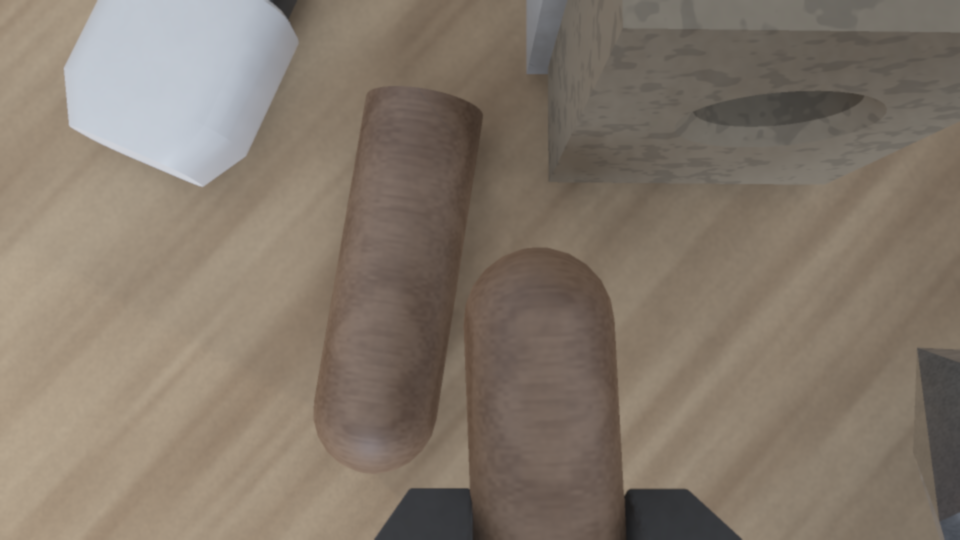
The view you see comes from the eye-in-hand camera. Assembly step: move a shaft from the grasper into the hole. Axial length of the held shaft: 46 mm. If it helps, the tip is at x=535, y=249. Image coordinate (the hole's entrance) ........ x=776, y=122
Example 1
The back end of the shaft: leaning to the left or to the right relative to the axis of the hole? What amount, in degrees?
right, 2 degrees
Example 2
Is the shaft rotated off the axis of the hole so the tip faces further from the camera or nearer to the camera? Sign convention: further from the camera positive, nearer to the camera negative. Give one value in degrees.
-2
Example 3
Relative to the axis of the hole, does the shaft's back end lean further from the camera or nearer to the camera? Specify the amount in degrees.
further, 2 degrees
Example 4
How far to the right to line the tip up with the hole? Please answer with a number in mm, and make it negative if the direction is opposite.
24
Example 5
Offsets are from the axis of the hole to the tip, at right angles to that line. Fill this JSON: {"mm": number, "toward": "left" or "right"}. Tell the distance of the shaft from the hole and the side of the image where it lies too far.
{"mm": 24, "toward": "left"}
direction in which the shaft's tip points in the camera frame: [-0.04, -1.00, 0.09]
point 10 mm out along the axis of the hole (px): x=779, y=222
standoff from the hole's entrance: 12 mm
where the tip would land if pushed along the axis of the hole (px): x=535, y=132
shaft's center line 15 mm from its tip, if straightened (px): x=535, y=397
